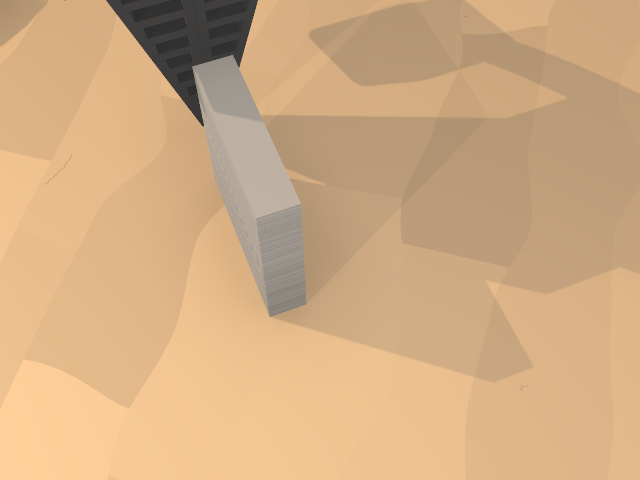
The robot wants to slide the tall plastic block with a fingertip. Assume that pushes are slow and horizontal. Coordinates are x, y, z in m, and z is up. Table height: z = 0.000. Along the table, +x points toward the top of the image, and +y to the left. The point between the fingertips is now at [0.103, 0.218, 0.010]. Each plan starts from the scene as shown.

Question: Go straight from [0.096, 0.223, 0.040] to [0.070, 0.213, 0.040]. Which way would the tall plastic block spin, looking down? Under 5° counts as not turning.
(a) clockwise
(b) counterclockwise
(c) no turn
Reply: c

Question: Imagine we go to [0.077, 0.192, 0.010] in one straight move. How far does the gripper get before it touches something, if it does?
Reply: About 0.019 m

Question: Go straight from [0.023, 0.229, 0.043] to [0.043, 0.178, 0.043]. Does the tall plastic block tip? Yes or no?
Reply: Yes

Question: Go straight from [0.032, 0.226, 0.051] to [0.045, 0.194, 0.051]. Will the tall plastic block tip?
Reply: Yes.

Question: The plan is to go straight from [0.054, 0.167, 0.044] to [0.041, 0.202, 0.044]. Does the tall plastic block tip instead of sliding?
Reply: Yes

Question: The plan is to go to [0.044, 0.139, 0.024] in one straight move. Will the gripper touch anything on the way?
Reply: Yes

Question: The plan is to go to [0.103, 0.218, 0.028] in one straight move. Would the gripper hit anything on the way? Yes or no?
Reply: No
